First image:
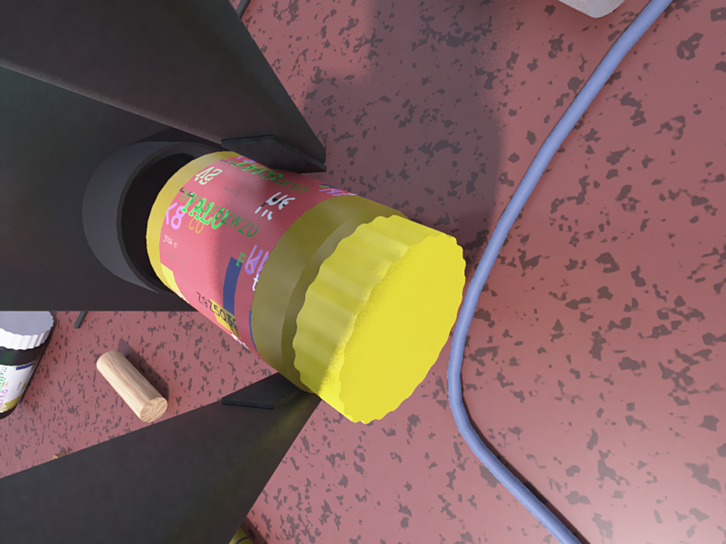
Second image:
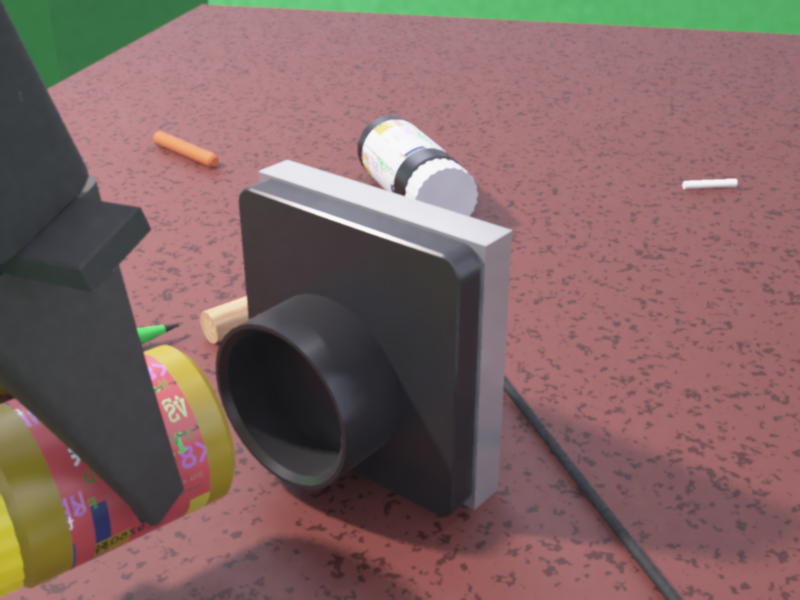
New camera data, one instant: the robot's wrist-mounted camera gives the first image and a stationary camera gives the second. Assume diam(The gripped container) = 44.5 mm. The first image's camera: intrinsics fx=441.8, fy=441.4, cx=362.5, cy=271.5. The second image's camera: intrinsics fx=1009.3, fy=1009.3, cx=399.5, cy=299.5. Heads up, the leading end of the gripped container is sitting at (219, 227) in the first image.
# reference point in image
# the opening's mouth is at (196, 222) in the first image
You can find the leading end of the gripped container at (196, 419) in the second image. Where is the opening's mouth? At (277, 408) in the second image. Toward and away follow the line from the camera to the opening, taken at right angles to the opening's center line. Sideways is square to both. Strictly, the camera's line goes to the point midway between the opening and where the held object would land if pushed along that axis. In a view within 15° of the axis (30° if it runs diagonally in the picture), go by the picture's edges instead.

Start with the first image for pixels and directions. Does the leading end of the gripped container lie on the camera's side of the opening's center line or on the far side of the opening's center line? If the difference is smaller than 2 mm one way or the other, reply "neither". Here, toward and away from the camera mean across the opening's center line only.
Camera's side
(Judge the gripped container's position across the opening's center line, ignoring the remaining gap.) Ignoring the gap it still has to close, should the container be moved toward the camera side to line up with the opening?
No
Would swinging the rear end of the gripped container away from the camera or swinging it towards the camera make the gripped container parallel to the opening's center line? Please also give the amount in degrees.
0.1° away
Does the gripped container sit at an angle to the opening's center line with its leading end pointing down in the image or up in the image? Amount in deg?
11.3° up
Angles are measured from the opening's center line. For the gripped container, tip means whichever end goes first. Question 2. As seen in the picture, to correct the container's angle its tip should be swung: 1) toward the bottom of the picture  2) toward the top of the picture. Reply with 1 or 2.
1
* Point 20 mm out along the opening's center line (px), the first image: (232, 229)
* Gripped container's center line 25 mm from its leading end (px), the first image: (274, 256)
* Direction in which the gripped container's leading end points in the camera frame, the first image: [-0.75, -0.37, 0.55]
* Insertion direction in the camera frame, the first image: [-0.80, -0.18, 0.57]
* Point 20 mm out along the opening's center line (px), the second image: (227, 439)
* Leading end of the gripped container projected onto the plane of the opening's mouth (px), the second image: (275, 373)
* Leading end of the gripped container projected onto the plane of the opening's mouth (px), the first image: (163, 215)
